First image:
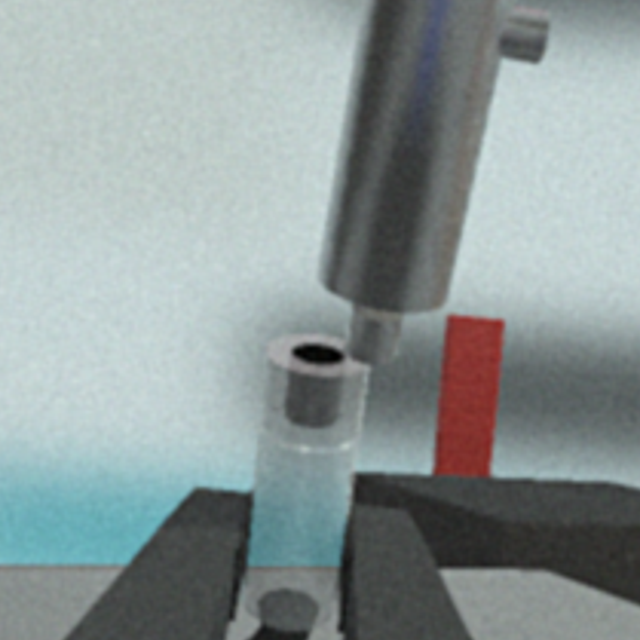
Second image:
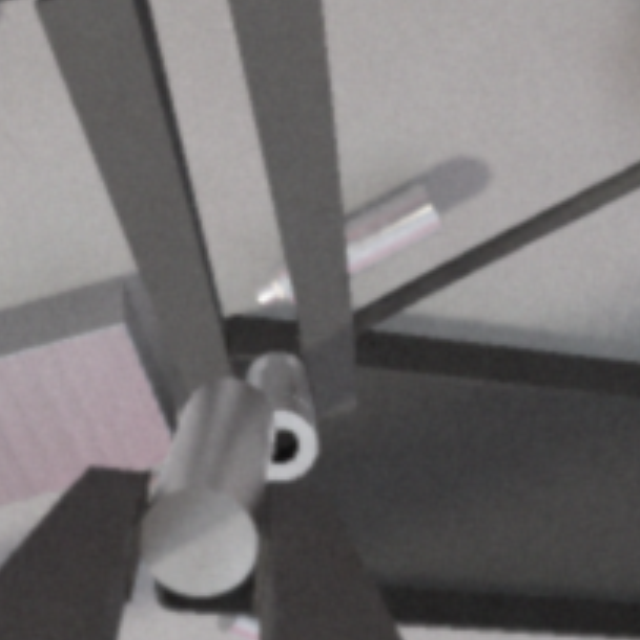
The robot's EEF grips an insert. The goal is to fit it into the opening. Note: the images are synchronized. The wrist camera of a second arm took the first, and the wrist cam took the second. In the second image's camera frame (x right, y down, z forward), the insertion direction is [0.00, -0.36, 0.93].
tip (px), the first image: (368, 355)
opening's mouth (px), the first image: (318, 354)
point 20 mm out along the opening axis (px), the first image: (337, 186)
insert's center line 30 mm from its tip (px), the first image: (424, 75)
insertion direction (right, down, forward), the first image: [-0.12, 0.88, 0.45]
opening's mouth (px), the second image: (279, 446)
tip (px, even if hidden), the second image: (233, 406)
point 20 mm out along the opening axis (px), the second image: (281, 491)
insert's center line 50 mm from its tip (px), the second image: (200, 532)
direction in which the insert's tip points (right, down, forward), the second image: [0.05, -0.35, 0.94]
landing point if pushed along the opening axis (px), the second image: (234, 397)
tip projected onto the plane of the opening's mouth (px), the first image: (363, 394)
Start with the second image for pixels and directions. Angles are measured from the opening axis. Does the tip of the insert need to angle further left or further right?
Further left
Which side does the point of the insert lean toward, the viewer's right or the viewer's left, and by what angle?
The viewer's right, 3°
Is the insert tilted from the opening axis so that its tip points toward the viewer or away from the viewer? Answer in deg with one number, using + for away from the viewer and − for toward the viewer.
0
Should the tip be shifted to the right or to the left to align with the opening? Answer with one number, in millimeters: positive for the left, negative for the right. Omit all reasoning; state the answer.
-7.5
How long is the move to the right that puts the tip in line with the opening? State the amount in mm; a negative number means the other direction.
7.5
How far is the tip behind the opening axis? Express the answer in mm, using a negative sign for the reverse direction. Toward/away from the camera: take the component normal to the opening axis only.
-8.2
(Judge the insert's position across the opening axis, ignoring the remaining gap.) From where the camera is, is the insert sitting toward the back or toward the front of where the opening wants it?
front
